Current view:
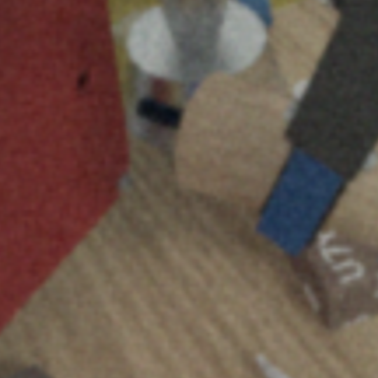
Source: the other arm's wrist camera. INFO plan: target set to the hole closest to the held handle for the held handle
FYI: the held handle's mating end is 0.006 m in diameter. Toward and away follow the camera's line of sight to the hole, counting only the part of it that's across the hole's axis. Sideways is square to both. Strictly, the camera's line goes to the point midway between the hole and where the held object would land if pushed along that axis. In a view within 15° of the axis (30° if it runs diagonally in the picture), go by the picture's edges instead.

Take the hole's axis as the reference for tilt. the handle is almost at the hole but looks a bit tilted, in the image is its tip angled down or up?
its tip is angled down.
